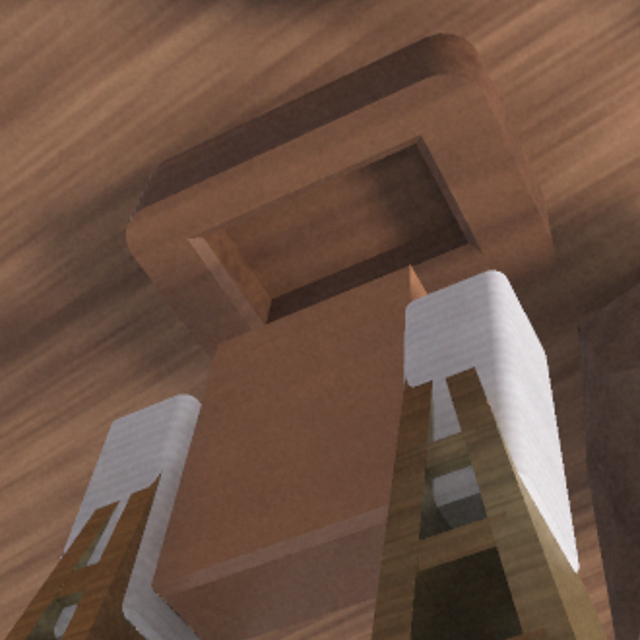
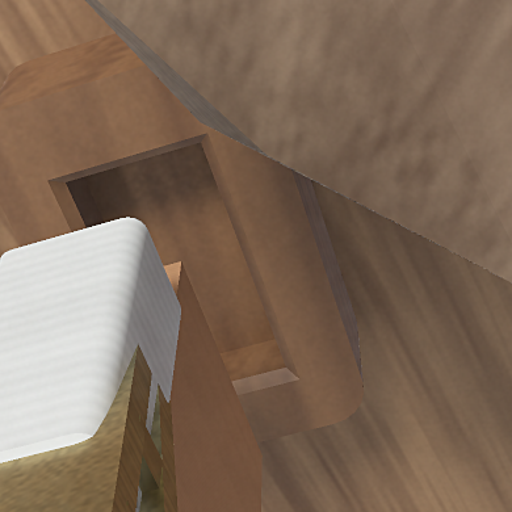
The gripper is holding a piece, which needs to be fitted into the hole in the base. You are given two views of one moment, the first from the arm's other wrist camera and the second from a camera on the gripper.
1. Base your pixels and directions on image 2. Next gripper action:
It's lined up and straight, so slide it straight in.
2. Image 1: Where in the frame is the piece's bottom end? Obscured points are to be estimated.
[333, 332]
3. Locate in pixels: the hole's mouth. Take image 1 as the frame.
[335, 245]
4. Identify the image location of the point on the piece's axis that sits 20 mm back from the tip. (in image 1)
[315, 471]
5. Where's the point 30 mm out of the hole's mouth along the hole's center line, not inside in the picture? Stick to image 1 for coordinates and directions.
[311, 421]
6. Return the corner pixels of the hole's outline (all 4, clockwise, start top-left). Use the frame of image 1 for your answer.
[201, 242], [416, 147], [469, 248], [264, 332]
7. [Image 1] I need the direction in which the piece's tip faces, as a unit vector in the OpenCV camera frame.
[0.00, -0.59, 0.81]
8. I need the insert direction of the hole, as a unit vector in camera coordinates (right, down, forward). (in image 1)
[0.00, -0.59, 0.81]
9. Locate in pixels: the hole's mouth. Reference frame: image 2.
[180, 285]
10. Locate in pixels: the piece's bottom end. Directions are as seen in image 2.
[179, 370]
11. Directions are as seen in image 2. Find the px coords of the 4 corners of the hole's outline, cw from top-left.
[63, 187], [200, 147], [286, 373], [164, 404]
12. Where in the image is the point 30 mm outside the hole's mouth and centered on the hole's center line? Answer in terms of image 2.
[154, 486]
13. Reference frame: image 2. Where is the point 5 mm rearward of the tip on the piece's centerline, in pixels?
[175, 405]
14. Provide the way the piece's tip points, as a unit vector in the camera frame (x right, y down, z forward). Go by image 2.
[0.00, -0.59, 0.81]
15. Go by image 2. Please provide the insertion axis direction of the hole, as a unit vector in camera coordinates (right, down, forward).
[0.00, -0.59, 0.81]
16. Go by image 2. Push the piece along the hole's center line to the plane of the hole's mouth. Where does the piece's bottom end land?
[190, 280]
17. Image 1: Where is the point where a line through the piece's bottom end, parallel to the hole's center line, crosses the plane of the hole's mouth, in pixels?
[343, 252]
